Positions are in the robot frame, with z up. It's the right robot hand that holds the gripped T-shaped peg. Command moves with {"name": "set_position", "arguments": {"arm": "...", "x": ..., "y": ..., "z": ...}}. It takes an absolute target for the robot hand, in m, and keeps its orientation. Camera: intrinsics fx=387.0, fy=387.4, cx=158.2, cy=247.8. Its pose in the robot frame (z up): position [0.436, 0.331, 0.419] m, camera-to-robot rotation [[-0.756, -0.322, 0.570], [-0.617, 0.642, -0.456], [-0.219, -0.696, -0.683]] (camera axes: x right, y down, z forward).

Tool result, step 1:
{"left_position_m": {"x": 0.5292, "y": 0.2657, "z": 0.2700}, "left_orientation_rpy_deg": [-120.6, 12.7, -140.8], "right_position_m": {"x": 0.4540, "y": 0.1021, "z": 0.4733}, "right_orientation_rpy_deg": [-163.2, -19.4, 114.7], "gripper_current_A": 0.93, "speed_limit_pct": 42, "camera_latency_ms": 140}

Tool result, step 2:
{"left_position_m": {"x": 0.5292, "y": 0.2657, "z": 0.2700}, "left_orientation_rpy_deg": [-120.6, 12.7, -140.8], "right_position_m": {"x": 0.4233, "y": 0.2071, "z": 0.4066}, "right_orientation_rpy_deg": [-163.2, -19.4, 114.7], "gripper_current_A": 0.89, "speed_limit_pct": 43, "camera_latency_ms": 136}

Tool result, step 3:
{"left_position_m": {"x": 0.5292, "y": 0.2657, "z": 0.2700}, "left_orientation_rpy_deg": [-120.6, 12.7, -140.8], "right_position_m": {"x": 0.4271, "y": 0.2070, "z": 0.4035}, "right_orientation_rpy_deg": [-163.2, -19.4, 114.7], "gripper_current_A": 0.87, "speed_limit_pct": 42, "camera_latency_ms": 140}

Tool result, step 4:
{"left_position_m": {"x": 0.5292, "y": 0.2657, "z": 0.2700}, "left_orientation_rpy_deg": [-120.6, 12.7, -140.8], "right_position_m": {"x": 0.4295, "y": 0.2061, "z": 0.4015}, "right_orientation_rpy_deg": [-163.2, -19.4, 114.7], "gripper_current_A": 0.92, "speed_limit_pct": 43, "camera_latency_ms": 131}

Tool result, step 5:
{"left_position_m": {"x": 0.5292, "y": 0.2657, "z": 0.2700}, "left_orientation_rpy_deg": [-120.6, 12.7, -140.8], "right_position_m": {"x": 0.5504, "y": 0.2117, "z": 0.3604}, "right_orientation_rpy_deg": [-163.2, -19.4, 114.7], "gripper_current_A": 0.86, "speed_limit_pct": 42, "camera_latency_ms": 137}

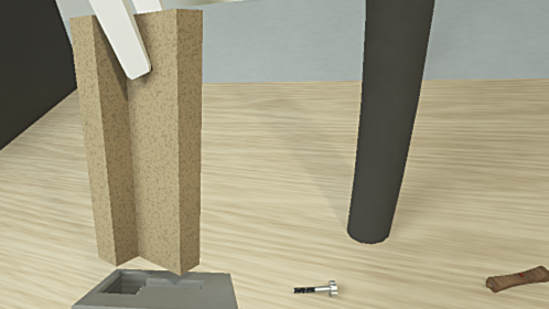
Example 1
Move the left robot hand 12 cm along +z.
{"name": "set_position", "arguments": {"arm": "left", "x": 0.5292, "y": 0.2657, "z": 0.3900}}
